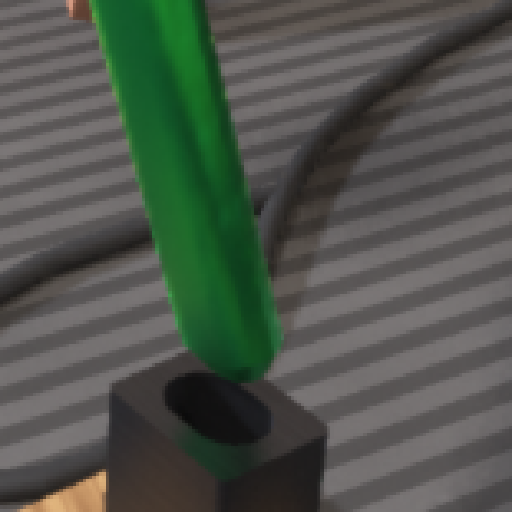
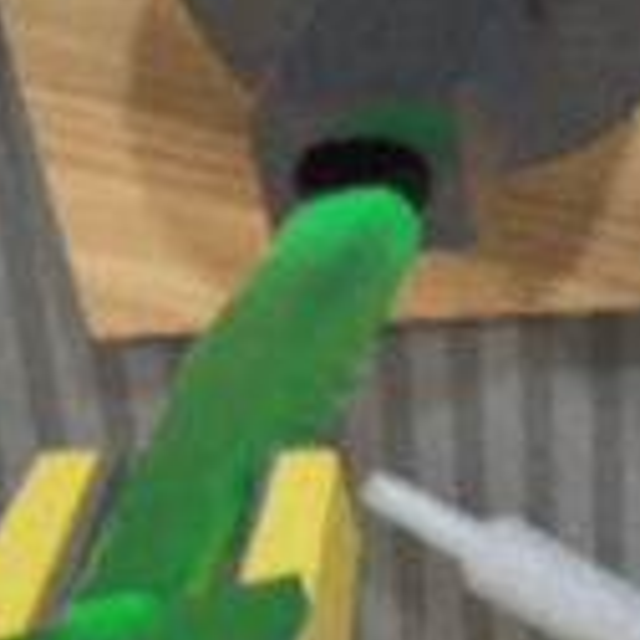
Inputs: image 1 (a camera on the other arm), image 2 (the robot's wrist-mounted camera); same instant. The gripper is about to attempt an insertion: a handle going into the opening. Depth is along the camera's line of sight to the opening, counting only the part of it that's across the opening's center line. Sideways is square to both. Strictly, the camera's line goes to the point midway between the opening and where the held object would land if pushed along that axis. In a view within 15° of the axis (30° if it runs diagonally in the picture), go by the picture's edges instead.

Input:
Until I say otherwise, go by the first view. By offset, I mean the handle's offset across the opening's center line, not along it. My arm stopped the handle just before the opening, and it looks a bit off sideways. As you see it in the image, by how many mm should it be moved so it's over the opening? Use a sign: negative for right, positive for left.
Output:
+1.7 mm
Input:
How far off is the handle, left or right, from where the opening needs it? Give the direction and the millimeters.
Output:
1.7 mm right
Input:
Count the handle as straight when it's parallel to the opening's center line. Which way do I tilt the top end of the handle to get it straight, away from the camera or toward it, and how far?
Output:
Away from the camera, 6 degrees
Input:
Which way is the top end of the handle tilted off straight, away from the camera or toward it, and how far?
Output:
Toward the camera, 6 degrees
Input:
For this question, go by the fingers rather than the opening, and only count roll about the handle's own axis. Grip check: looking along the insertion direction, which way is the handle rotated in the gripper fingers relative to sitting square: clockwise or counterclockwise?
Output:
Counterclockwise
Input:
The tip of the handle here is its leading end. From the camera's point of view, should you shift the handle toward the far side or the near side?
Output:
The near side
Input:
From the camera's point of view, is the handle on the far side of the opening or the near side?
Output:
The far side
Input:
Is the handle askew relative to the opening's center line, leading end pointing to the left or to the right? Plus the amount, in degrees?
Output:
right, 15°
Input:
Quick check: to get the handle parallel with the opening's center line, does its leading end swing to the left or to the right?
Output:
left
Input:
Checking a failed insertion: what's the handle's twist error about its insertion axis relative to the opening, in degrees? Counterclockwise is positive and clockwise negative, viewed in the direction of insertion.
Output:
7°
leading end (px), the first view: x=238, y=364
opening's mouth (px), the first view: x=217, y=407
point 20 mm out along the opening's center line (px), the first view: x=231, y=246
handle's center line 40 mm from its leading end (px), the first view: x=157, y=42
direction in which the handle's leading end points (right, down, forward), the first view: [0.25, 0.84, 0.48]
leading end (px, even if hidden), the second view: x=357, y=228
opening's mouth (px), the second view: x=363, y=182
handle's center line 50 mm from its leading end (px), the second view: x=263, y=383
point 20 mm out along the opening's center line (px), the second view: x=316, y=287
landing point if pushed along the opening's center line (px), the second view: x=367, y=205
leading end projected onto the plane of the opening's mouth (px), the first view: x=235, y=399
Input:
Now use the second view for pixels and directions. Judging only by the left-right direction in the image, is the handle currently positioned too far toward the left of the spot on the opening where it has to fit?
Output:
No
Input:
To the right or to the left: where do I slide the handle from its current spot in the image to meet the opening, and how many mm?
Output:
To the left, 1.2 mm
